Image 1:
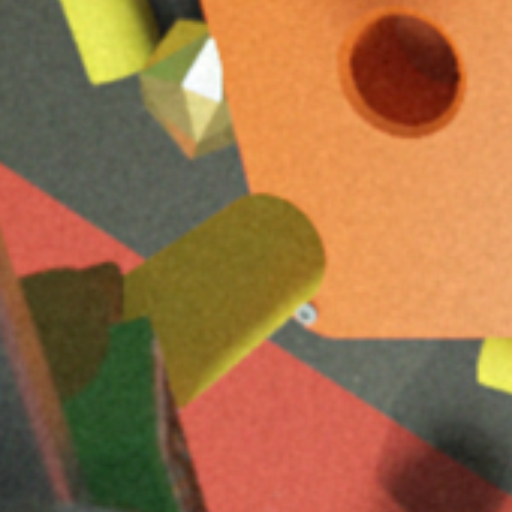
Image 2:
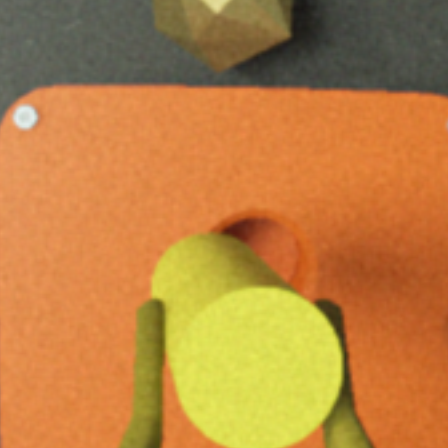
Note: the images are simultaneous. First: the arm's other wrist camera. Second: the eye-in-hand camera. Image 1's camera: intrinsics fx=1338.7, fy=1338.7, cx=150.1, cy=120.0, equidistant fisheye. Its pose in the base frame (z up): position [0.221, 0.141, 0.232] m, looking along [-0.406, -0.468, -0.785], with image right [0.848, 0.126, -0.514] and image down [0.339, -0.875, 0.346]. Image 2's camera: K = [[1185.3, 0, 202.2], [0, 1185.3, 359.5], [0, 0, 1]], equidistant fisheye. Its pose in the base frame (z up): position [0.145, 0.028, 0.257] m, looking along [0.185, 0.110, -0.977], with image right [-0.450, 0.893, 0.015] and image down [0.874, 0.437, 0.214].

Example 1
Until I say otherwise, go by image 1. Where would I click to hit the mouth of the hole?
[400, 73]

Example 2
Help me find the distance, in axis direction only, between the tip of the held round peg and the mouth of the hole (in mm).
46

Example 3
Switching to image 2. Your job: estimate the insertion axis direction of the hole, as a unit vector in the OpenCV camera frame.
[-0.02, -0.21, 0.98]

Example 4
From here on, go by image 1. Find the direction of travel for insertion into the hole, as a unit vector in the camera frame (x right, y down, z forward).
[0.51, -0.35, 0.79]

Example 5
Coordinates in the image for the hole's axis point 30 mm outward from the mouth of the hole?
[324, 140]

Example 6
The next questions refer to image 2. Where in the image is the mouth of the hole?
[256, 269]

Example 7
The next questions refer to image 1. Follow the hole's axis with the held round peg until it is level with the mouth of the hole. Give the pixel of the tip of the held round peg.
[394, 131]

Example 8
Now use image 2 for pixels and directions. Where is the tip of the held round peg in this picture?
[209, 290]

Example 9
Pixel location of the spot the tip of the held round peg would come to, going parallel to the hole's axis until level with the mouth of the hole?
[204, 251]

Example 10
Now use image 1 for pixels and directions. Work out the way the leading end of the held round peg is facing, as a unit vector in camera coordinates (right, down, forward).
[0.54, -0.28, 0.80]

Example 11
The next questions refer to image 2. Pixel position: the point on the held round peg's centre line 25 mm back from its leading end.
[228, 320]

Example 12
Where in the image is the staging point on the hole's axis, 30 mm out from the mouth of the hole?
[268, 296]

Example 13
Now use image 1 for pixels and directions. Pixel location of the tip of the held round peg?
[270, 251]

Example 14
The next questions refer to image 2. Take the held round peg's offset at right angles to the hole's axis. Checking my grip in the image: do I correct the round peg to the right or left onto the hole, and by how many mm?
Right, 10 mm

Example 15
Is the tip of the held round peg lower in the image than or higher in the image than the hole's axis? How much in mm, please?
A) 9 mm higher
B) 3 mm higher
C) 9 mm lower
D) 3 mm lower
B

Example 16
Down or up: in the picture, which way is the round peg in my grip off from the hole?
up

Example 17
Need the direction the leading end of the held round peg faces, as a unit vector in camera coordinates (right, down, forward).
[-0.09, -0.21, 0.97]

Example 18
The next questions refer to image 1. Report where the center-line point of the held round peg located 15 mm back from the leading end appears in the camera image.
[214, 294]
